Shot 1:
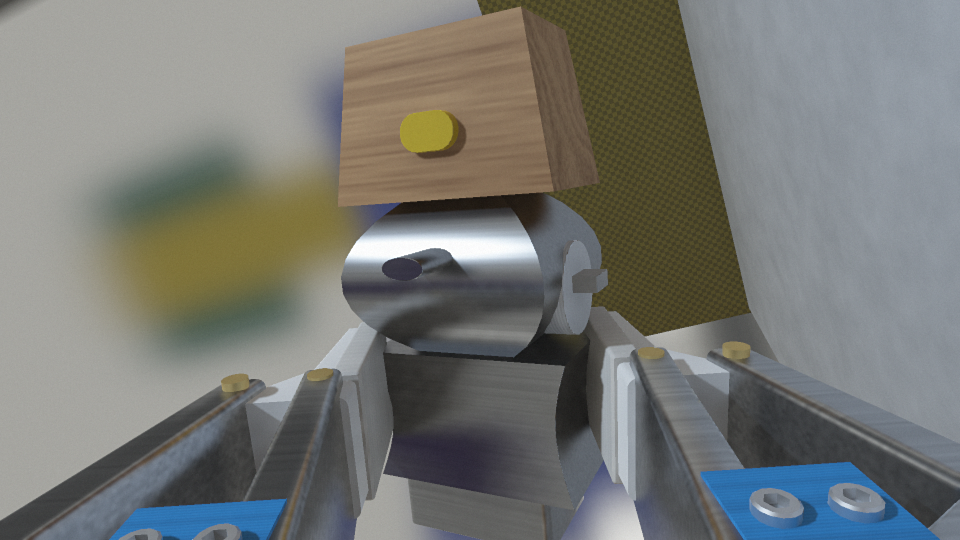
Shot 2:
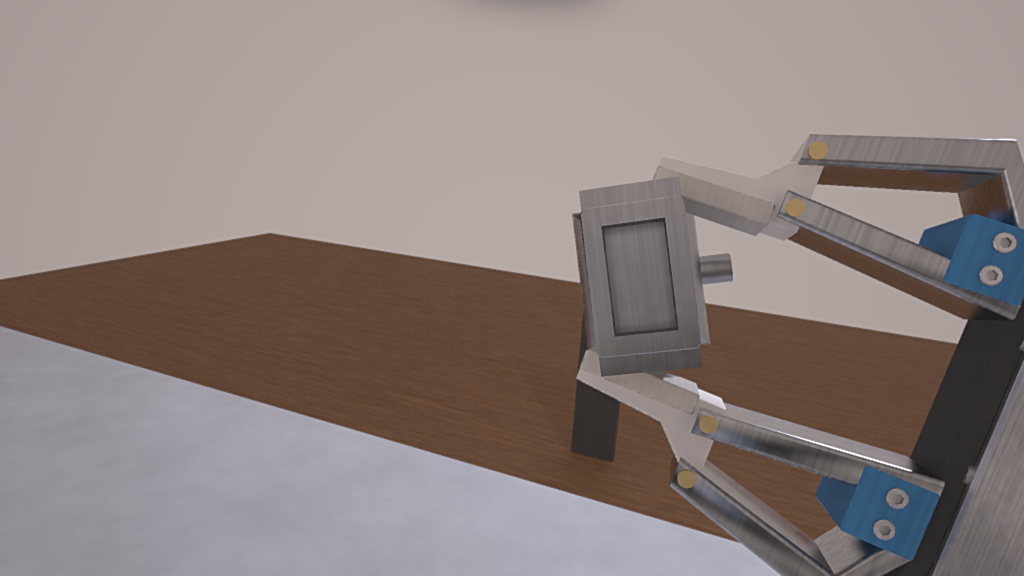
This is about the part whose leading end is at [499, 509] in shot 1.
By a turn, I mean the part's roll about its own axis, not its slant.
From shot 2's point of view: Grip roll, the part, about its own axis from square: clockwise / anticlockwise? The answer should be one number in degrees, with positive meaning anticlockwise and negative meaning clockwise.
28
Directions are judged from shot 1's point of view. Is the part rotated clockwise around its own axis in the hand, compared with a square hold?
Yes
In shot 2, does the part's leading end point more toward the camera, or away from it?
Toward
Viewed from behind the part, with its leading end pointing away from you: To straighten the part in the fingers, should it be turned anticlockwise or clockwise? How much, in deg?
Anticlockwise, 28°
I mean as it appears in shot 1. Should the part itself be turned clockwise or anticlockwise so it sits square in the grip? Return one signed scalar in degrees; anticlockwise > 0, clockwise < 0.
28
